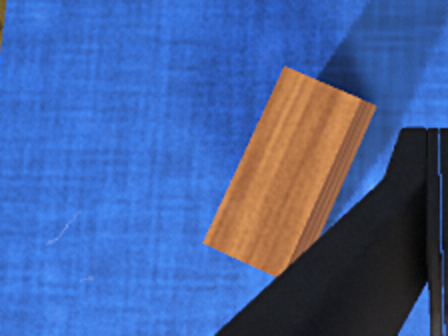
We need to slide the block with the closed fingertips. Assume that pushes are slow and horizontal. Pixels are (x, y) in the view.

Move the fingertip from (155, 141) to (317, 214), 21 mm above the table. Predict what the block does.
It slides, and turns counterclockwise by about 60° (seen from above).
